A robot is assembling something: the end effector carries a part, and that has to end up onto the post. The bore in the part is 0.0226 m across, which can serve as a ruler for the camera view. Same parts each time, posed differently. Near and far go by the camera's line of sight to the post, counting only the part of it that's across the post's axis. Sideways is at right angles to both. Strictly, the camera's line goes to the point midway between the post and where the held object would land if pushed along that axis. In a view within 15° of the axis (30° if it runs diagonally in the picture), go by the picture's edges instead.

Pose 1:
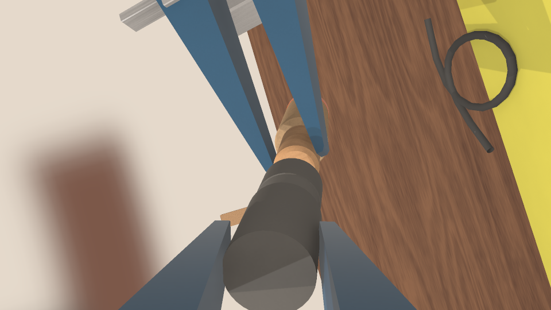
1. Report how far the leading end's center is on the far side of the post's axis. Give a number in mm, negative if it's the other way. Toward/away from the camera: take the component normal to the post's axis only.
1.9

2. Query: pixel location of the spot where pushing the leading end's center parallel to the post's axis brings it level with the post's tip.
[295, 172]

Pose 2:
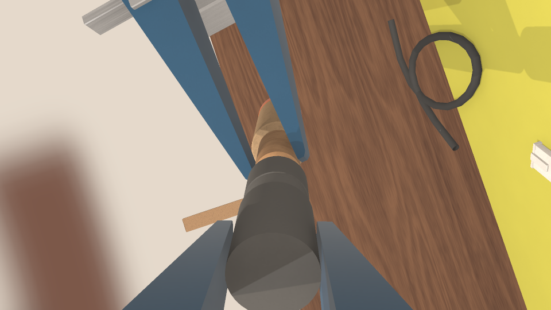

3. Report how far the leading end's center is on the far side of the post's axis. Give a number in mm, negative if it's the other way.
0.0

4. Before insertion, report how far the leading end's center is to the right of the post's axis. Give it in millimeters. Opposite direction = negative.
0.0

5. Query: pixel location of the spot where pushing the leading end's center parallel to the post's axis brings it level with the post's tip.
[277, 175]

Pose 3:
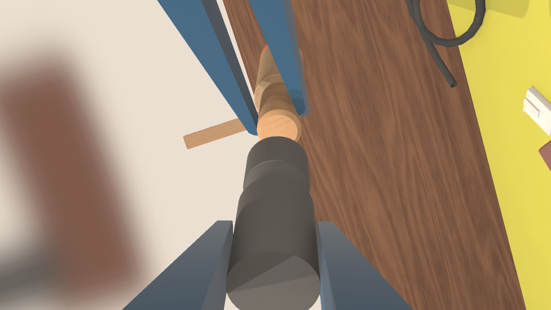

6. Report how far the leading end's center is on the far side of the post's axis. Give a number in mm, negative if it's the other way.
0.0

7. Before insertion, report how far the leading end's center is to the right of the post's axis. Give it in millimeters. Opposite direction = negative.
-0.3

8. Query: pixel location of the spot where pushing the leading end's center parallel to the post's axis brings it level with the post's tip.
[278, 131]

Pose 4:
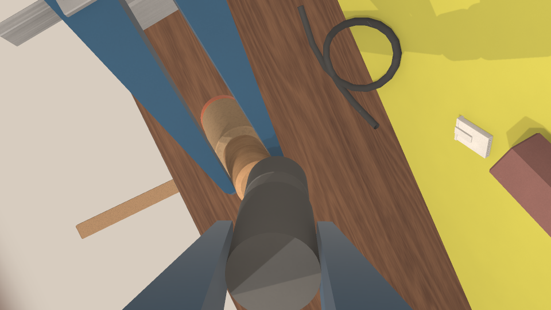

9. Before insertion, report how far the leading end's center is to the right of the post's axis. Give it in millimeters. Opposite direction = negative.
6.3

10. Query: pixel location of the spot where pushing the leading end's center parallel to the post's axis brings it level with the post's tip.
[275, 181]

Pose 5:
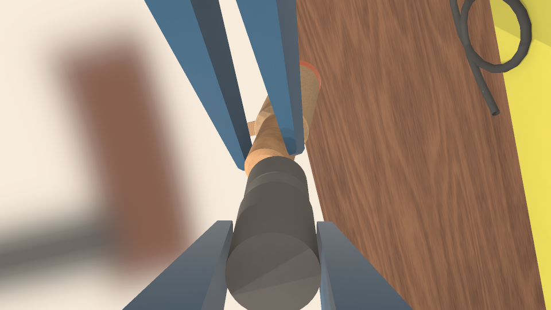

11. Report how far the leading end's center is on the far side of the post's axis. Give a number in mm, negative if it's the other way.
-3.3

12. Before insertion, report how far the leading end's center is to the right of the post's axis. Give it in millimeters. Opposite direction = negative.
6.2

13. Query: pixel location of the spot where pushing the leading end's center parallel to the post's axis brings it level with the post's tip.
[281, 170]

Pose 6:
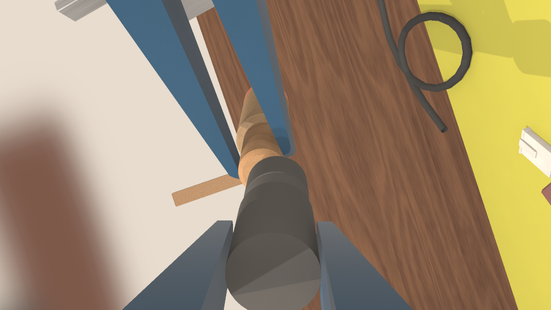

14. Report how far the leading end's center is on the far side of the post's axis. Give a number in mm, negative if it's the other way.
2.8

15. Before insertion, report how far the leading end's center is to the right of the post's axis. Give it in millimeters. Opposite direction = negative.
6.4

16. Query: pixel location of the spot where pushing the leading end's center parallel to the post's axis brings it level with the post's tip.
[277, 179]
